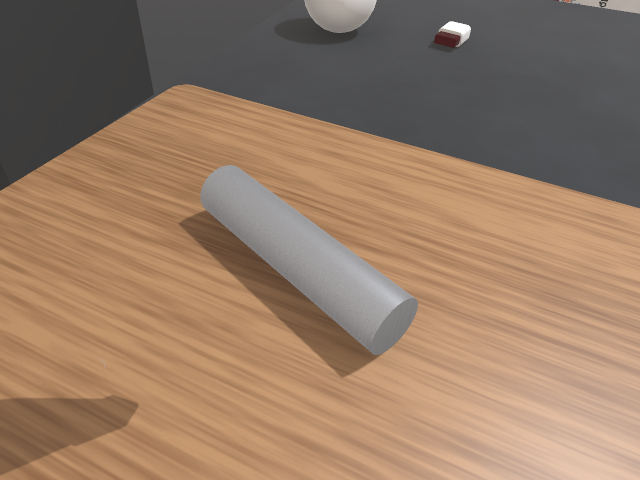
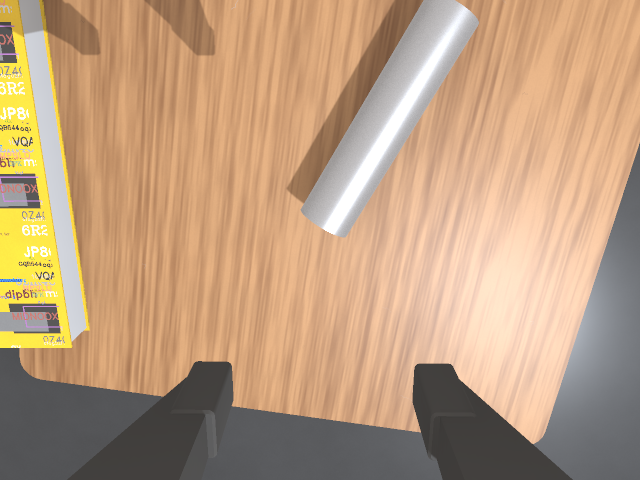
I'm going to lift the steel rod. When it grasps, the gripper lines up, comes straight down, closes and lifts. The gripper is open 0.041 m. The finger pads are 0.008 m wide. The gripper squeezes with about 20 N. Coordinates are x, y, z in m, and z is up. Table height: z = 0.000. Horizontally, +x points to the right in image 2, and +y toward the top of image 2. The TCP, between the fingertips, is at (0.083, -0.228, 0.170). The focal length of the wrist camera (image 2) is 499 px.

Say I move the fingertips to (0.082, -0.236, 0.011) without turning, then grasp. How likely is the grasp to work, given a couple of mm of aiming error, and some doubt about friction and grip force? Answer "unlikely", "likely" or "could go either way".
unlikely

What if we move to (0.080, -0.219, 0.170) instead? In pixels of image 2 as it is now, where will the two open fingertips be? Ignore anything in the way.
(217, 347) and (401, 348)

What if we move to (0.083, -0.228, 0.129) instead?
(256, 310) and (390, 311)

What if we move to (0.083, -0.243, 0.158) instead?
(245, 408) and (402, 410)

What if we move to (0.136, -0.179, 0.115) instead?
(430, 144) and (564, 144)

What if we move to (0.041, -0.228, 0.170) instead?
(51, 380) and (229, 382)

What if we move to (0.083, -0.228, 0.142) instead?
(250, 327) and (395, 328)

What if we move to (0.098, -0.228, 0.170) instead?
(299, 382) and (480, 383)
